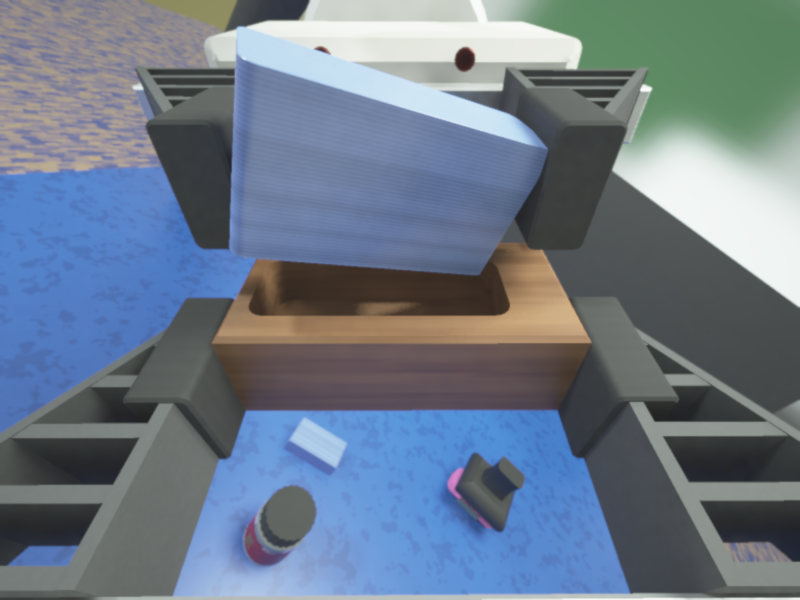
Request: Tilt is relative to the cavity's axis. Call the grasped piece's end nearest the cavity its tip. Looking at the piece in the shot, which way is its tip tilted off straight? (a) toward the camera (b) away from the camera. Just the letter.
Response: b
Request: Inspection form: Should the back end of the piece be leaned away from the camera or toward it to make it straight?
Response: The back end should be leaned 3° away from the camera.
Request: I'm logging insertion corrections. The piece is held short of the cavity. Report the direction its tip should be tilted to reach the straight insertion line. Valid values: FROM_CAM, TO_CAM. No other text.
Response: TO_CAM
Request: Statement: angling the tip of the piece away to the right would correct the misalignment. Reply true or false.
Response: true
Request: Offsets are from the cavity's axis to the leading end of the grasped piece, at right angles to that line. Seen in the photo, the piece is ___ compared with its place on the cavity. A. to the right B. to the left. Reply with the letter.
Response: B
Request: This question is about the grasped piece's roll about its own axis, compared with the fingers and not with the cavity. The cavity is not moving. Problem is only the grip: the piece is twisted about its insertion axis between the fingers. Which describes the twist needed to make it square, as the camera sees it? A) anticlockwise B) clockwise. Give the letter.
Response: B
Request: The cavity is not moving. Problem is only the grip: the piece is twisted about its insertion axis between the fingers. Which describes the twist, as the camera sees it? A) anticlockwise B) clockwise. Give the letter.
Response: A
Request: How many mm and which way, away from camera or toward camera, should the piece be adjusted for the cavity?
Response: 1.8 mm toward the camera.
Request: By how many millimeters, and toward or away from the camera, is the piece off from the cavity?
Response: 1.8 mm away from the camera.
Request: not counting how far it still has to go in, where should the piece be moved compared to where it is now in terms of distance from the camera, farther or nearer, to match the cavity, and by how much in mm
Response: nearer, 1.8 mm
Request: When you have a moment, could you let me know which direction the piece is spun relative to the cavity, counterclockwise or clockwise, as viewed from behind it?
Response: Counterclockwise
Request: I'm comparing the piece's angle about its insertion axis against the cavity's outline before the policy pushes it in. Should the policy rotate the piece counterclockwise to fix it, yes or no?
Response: No.
